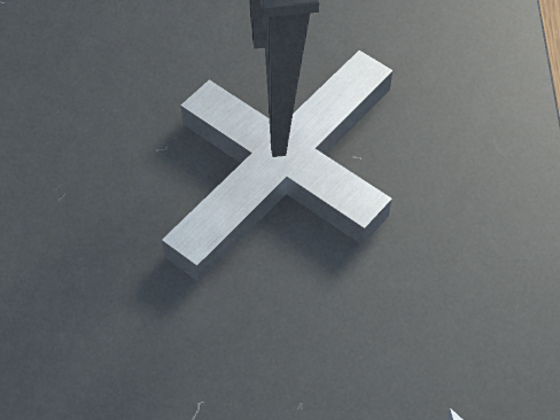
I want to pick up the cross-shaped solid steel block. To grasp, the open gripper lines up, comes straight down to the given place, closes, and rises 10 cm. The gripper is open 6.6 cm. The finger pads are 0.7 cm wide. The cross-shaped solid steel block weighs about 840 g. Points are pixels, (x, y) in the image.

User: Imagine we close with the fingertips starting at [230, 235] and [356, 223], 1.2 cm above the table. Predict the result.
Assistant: A finger hits the cross-shaped solid steel block on the way in.
